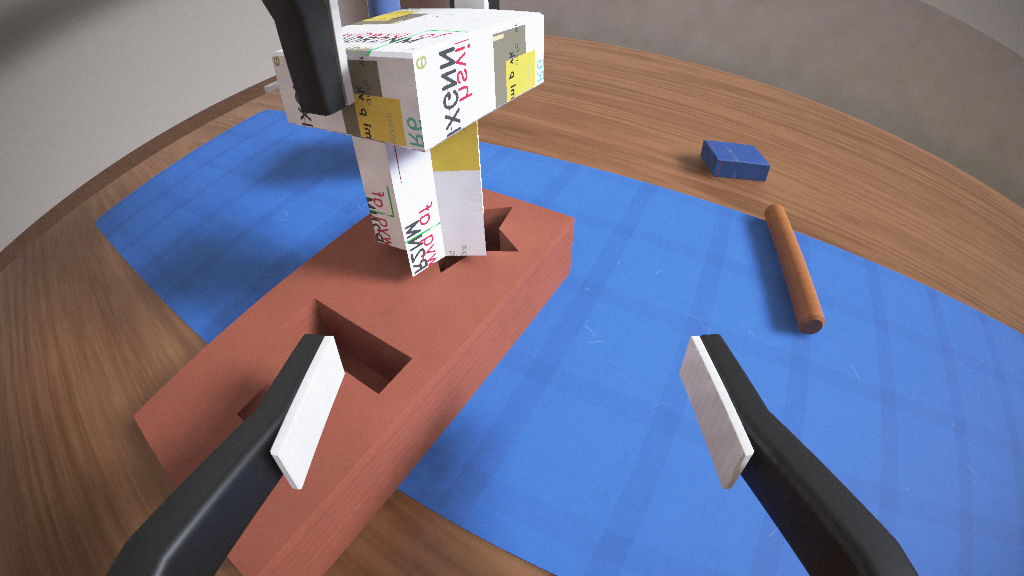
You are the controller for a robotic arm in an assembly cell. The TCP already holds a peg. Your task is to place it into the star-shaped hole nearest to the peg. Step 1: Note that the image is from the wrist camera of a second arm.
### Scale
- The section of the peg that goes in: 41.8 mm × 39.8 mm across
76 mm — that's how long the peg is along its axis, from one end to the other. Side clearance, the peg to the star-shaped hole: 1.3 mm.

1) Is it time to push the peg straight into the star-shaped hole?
No. Move the peg 10.4 mm right and 6.1 mm away from the camera. Then push it straight in.
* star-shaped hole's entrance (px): (463, 230)
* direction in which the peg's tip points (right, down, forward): [0.02, 0.72, 0.70]
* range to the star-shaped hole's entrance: 16.9 cm
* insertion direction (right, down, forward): [0.02, 0.72, 0.70]
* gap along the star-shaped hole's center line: 3.6 mm
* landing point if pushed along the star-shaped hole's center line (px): (437, 244)
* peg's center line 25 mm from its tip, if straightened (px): (426, 176)
